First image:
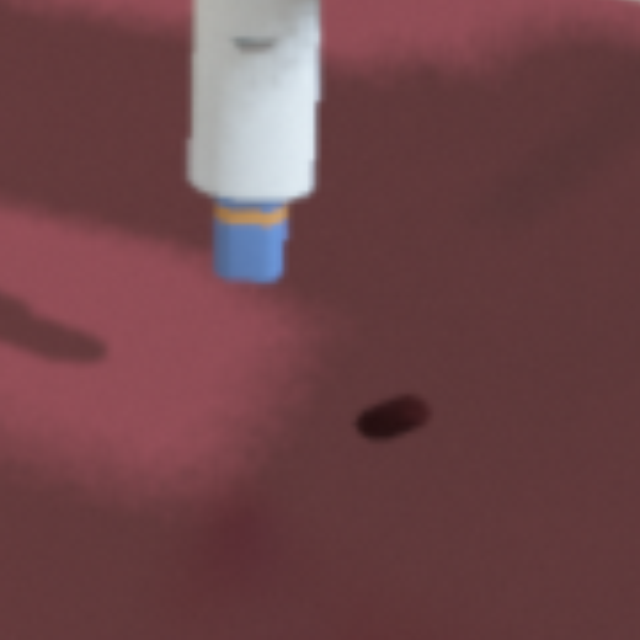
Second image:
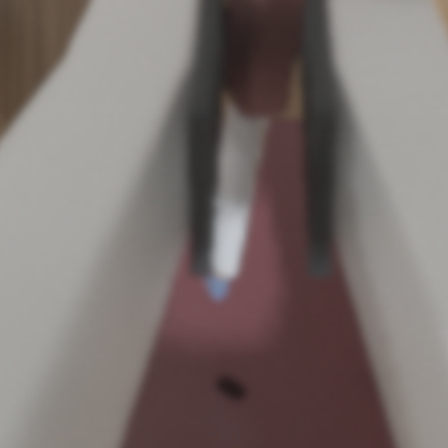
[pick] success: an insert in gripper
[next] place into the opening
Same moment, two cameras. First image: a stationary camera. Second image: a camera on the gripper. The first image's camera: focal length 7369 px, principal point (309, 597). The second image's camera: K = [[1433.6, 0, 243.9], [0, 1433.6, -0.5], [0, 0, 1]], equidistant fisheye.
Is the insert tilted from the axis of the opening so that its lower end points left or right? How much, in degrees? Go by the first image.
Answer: Left, 0.3 degrees
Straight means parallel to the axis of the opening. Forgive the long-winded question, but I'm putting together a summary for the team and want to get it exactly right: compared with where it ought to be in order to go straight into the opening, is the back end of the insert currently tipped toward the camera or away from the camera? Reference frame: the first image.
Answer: Away
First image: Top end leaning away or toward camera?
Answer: away
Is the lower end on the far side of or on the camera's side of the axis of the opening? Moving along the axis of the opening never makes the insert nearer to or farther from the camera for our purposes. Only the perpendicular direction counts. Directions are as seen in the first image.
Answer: Far side
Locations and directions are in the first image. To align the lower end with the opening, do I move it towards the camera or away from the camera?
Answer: Towards
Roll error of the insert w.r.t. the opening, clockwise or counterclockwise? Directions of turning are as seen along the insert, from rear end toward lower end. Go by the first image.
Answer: Clockwise
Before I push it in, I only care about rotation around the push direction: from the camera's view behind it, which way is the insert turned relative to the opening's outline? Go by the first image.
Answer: Clockwise
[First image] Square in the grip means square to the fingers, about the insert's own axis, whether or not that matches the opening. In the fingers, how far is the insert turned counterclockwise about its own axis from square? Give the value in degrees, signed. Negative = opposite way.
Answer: 21.3
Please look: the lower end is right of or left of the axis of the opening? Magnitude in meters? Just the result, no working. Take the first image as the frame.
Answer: Left, 0.0077 m
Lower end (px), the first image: (247, 269)
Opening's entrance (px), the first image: (393, 418)
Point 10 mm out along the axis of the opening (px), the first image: (400, 285)
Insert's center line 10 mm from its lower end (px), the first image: (253, 112)
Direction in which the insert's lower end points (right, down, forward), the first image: [-0.04, 0.75, 0.67]
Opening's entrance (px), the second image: (231, 388)
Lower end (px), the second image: (215, 286)
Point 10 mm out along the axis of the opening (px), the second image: (230, 339)
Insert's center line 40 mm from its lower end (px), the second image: (265, 16)
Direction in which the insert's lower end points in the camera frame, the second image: [-0.13, 0.76, 0.64]
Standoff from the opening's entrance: 0.0092 m
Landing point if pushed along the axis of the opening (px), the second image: (217, 332)
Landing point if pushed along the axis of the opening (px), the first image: (243, 392)
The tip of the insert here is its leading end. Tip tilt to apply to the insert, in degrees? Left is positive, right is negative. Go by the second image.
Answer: -7.6°
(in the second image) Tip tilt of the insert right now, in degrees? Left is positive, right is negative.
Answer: +7.6°
